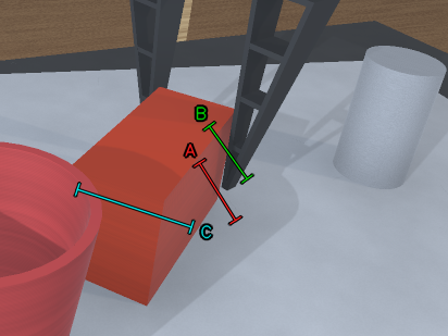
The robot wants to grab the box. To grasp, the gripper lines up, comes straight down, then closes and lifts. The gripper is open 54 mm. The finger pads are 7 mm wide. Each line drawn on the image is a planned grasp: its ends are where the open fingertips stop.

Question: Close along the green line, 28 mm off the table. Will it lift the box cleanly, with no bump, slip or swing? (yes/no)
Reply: no
